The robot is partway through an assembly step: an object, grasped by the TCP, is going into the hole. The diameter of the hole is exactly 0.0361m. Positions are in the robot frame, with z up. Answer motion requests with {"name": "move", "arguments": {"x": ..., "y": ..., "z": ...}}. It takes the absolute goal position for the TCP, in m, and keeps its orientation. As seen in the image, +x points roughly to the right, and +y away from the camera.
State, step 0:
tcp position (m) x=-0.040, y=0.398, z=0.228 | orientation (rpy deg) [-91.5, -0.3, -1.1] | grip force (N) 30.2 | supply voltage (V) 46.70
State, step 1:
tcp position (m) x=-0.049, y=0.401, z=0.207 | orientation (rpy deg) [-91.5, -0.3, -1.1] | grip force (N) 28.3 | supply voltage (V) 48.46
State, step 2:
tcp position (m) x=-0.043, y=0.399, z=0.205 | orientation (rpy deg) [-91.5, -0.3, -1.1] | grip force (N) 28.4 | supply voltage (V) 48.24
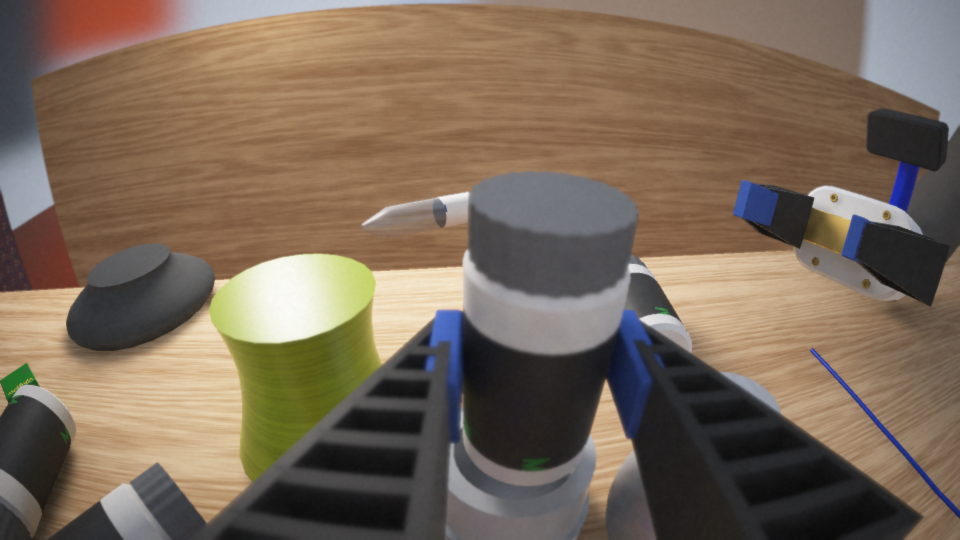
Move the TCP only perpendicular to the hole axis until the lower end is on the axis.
{"name": "move", "arguments": {"x": -0.045, "y": 0.400, "z": 0.205}}
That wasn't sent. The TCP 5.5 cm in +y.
{"name": "move", "arguments": {"x": -0.043, "y": 0.454, "z": 0.205}}
